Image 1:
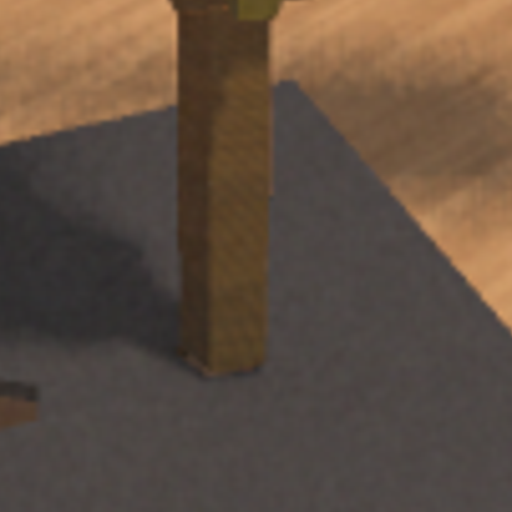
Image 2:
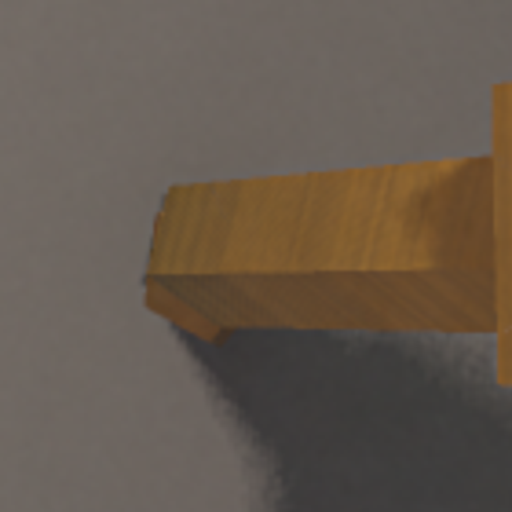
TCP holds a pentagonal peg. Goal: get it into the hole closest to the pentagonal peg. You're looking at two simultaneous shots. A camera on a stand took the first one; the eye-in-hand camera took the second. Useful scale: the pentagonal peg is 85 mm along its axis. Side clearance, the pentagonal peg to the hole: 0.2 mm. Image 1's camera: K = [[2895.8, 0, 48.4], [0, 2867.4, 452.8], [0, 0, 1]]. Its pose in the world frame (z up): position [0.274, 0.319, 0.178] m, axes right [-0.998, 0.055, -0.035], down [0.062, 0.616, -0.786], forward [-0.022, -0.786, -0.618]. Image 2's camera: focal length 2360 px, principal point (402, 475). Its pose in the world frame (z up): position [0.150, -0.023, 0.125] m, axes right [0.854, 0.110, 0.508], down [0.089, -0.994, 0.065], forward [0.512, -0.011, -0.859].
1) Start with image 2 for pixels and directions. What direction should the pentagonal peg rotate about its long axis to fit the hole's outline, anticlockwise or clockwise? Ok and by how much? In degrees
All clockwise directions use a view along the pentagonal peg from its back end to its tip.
8° anticlockwise
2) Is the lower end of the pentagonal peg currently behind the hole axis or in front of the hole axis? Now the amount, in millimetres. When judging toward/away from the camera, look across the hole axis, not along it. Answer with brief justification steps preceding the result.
Image 2: tip at (212, 248), hole at (207, 269)
Image 1: tip at (227, 345), hole at (222, 349)
Let g be the gap along the axis, d the offset away from image 2's camera, and s the offset downward in image 2
s ≈ -1.8 mm
In image 2 it looks 0.5 mm out along the axis: 0.44 g + 0.9 d + 0.01 s = 0.5
In image 1 it looks 0.5 mm out along the axis: 0.81 g - 0.16 d + 0.57 s = 0.5
Solving: g = 1.8 mm, d = -0.3 mm
So: 0.3 mm in front
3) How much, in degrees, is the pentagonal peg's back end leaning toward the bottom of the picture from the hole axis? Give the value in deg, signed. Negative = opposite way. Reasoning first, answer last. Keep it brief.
Tip at (212, 248)
30 mm back along its center line: (385, 241)
If it were straight, that would be at (385, 241)
The difference has a component of 0.0 px toward the bottom of the picture
At about 13.2 px/mm, that's 0.0 / 13.2 = 0.0 mm
Its back end leans asin(0.0 / 30) = 0° that way
So: 0
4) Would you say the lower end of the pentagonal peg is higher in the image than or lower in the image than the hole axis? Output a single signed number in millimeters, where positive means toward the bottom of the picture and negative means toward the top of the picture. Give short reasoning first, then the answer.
Tip at (212, 248), hole at (207, 269)
Gap along the axis ≈ 1.8 mm
Pushed straight in, it lands at (203, 249)
Its miss has a component of 21.0 px toward the top of the picture
Scale that way ≈ 11.44 px/mm
Offset = 21.0 / 11.44 = 1.8 mm
So: -1.8
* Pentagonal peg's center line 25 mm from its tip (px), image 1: (228, 196)
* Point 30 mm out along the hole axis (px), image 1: (222, 170)
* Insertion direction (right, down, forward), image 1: [0.04, 0.79, 0.62]
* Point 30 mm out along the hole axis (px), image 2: (378, 266)
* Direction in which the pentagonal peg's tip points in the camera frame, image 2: [-0.51, -0.07, 0.86]
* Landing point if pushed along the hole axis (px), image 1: (227, 356)
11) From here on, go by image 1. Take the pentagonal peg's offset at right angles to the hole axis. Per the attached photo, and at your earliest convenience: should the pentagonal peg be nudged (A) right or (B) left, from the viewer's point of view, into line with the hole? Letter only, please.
B
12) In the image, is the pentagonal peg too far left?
No
